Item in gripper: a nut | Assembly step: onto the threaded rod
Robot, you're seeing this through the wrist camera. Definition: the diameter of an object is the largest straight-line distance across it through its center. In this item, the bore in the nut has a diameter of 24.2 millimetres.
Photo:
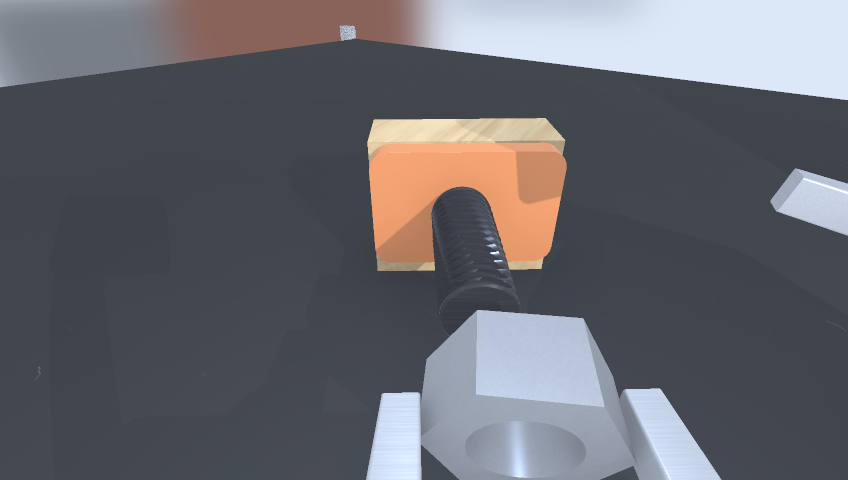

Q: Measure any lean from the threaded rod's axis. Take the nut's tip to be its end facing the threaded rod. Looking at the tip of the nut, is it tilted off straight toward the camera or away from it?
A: Toward

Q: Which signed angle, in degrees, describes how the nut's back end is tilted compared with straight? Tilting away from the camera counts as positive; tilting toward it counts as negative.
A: +4°

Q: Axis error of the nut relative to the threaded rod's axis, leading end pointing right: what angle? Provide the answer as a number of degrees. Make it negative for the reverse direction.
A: 9

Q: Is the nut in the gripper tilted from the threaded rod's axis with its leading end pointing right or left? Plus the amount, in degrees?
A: Right, 9°

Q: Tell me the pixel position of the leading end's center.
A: (517, 366)

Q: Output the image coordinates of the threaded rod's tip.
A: (480, 317)

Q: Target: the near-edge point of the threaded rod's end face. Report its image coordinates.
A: (473, 288)

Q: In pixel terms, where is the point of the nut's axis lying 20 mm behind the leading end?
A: (523, 449)

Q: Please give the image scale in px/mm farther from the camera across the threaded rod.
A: 2.6

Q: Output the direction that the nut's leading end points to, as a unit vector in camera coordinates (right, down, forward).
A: [0.11, -0.62, 0.78]

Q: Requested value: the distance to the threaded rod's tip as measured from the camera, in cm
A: 11.9 cm

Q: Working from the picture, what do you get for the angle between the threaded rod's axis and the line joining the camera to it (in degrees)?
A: 44°

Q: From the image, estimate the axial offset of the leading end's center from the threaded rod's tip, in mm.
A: 18 mm

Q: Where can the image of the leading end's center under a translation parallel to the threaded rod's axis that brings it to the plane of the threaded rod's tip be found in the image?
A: (504, 315)

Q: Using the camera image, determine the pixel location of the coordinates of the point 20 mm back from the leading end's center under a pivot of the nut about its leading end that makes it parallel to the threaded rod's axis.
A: (538, 445)
